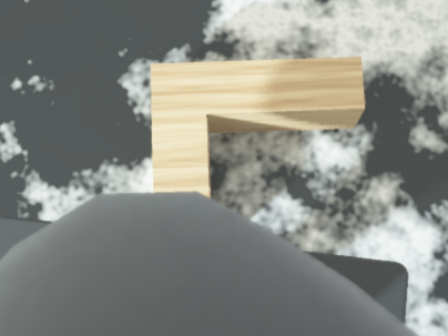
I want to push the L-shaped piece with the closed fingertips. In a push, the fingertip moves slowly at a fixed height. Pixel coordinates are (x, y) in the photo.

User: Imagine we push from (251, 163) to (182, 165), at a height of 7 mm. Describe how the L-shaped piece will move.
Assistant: It slides, and turns clockwise by about 10° (seen from above).
